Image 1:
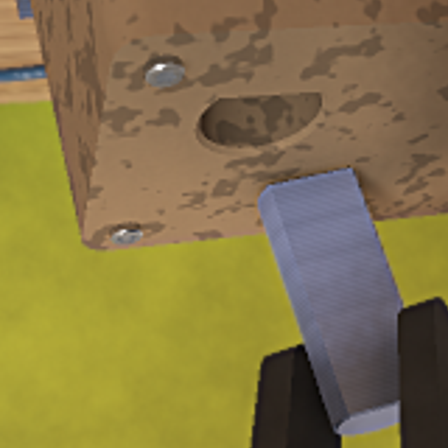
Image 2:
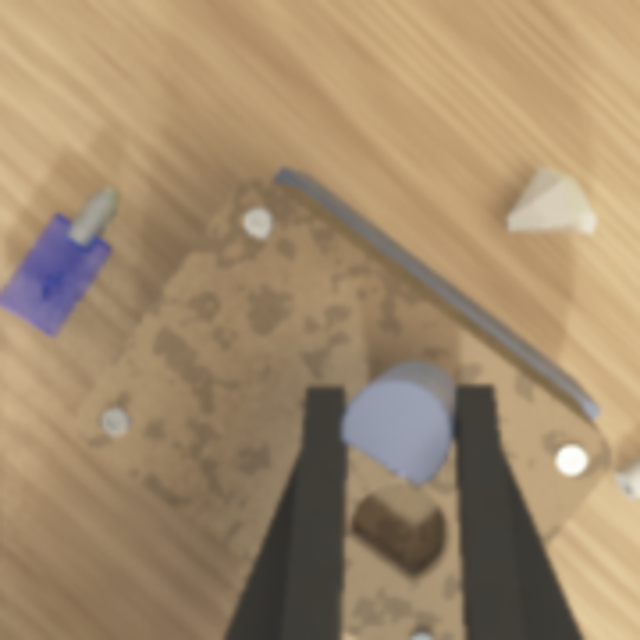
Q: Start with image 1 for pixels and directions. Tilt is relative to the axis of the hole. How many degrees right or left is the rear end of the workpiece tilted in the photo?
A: 4° right.

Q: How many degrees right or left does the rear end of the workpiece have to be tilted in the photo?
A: 4° left.

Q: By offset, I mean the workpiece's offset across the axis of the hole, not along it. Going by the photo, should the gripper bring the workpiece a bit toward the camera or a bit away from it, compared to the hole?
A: A bit toward the camera, 18.6 mm.

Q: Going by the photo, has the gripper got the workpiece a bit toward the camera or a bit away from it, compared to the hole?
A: A bit away from the camera, 18.6 mm.

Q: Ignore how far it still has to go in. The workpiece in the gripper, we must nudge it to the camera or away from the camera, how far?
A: To the camera, 18.6 mm.

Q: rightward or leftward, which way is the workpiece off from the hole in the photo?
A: rightward

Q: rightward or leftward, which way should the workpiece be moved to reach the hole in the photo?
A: leftward

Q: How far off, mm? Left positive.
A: -2.8 mm

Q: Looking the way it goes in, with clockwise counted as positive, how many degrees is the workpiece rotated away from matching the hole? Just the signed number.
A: -6

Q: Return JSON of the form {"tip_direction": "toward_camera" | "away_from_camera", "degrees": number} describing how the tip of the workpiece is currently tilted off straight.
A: {"tip_direction": "toward_camera", "degrees": 2}

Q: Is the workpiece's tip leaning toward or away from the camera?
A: It's leaning toward the camera.
